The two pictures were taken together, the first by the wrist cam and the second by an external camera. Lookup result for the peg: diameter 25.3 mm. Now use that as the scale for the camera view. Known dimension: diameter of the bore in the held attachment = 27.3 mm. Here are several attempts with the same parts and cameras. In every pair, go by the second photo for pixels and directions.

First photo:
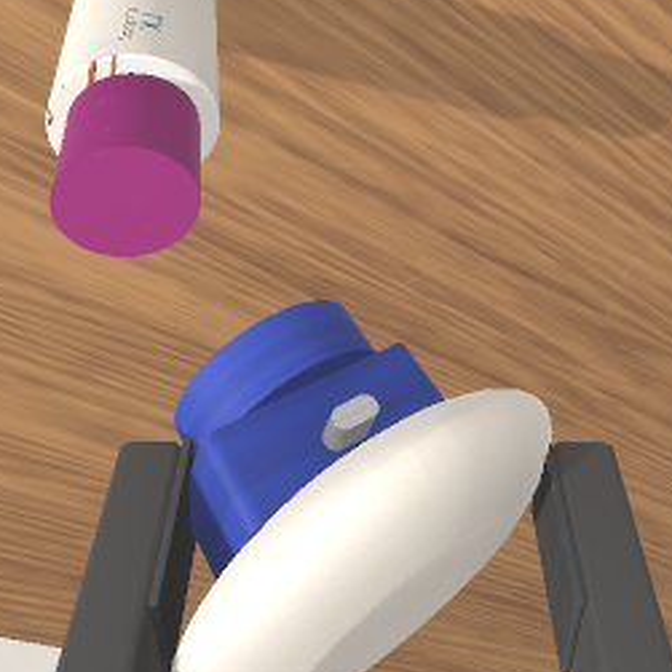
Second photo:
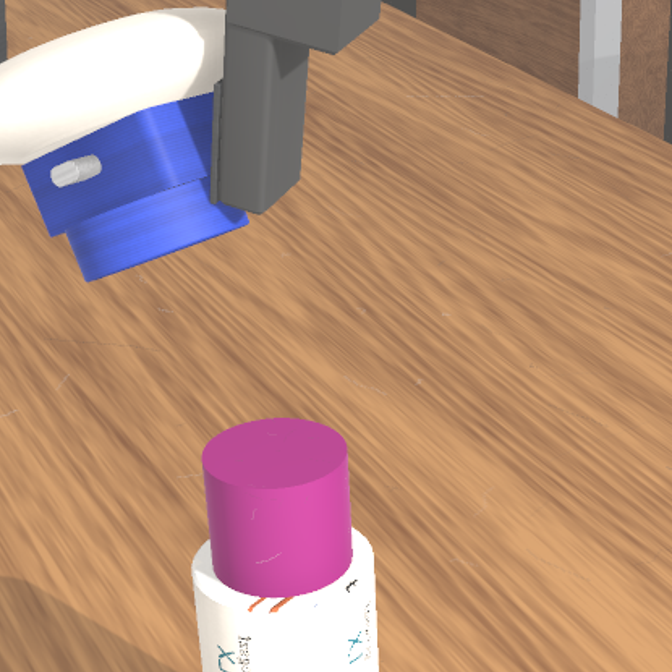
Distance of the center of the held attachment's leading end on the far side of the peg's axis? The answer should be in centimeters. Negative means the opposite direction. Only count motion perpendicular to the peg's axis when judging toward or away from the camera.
1.71
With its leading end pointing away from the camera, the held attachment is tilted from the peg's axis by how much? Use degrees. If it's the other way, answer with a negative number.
-22.5
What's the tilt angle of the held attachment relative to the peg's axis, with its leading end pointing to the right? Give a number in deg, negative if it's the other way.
16.2
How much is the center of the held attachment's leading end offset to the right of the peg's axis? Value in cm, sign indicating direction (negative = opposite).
-1.49
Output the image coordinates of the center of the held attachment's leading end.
[169, 253]
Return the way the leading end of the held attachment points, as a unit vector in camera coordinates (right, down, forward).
[0.34, 0.93, 0.18]

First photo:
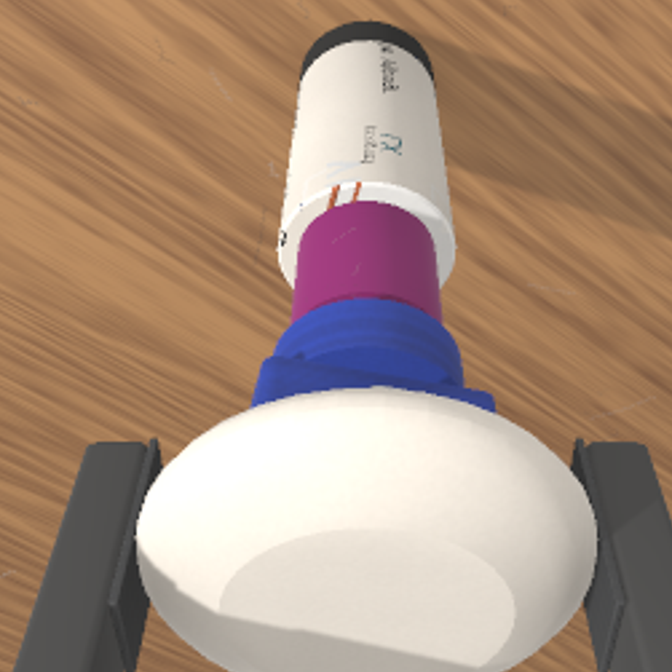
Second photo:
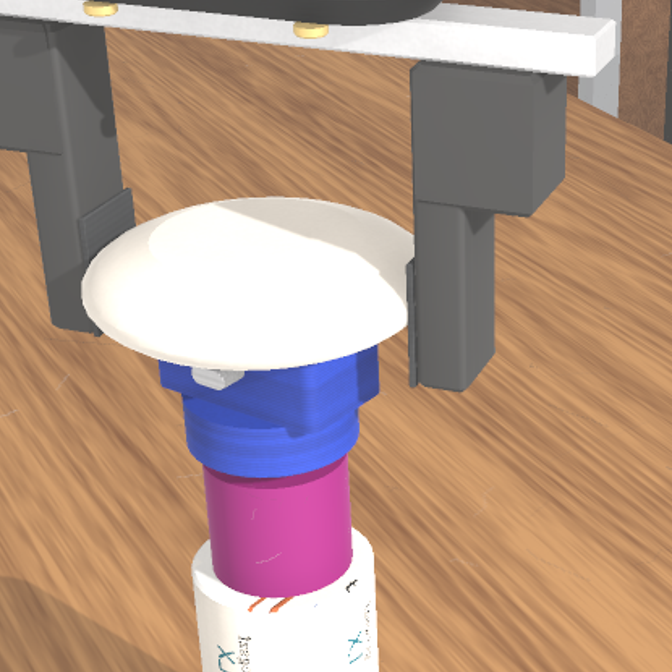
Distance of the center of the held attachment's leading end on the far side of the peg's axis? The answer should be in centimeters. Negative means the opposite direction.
0.00
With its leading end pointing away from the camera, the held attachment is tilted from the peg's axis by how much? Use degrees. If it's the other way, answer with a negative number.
0.0
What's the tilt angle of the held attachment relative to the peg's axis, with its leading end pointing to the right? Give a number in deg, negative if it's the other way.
0.0
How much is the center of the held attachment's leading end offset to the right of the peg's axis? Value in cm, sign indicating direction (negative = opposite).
0.00
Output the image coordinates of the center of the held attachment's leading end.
[273, 435]
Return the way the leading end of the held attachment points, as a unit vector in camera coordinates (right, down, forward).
[-0.01, 0.87, 0.49]

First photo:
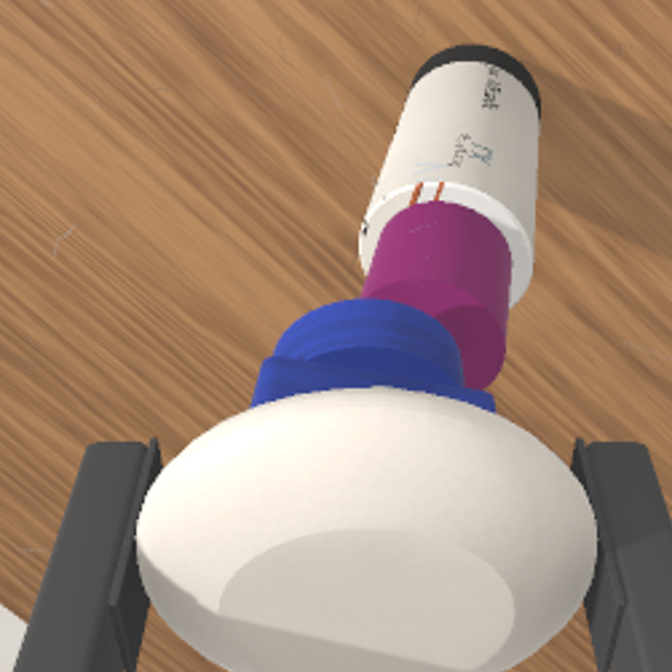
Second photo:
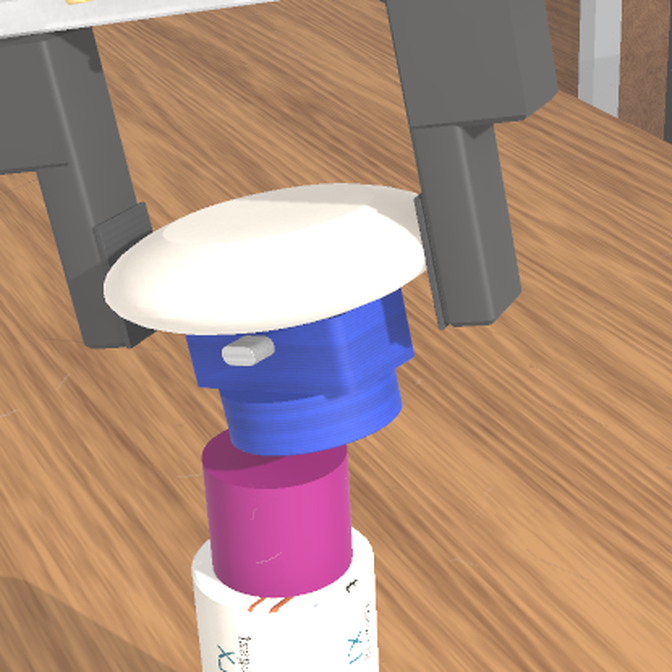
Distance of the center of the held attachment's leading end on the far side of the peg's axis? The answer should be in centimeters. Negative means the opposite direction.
-0.39
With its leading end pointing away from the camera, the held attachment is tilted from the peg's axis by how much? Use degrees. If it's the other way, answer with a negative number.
-9.1
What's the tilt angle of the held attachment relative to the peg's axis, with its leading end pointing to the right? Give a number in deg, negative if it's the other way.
8.6
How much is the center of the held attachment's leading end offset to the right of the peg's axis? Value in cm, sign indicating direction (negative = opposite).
0.76
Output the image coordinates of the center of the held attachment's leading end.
[317, 421]
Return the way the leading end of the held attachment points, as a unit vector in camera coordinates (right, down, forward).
[0.16, 0.92, 0.37]
